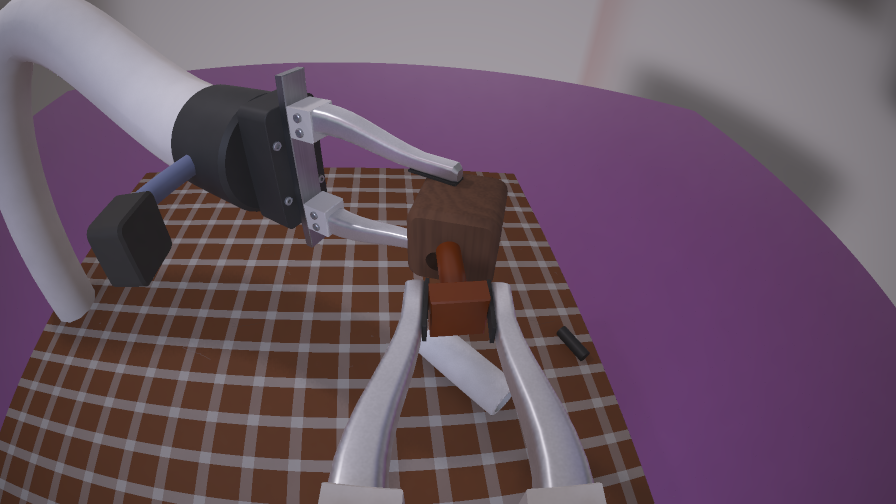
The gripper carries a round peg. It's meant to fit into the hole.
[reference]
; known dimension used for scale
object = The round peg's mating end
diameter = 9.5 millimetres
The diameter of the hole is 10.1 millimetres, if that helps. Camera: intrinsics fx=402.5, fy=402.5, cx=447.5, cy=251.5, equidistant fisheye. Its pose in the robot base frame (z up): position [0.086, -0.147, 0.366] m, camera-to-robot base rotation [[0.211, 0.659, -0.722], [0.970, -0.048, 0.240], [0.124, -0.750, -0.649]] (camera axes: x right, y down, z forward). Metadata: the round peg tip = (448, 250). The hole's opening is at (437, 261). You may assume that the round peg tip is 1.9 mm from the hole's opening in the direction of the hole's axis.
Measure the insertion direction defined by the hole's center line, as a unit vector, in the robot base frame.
[-0.91, 0.41, 0.03]
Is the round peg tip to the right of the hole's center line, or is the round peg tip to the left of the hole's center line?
right
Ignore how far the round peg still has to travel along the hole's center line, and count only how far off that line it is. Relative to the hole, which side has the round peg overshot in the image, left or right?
Right
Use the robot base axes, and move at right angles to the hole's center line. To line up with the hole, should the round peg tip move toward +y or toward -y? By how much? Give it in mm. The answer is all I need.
-y, 3.1 mm
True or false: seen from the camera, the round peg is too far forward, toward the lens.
True
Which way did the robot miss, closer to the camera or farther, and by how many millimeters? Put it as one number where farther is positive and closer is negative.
-9.2 mm
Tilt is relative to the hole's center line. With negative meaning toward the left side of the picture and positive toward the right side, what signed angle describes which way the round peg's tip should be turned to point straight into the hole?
+19°
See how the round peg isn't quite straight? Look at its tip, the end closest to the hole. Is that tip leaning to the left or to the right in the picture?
Left
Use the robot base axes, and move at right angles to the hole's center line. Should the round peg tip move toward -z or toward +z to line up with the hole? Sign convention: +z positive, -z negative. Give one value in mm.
-8.8
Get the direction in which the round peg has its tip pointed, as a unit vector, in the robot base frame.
[-0.99, 0.10, 0.04]
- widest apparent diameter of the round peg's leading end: 25 px
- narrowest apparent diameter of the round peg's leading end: 18 px
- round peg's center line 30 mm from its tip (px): (458, 313)
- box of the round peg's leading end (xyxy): [435, 241, 460, 259]
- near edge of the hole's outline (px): (440, 253)
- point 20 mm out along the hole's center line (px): (425, 297)
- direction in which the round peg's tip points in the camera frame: [-0.11, -0.69, 0.72]
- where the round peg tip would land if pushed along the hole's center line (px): (449, 247)
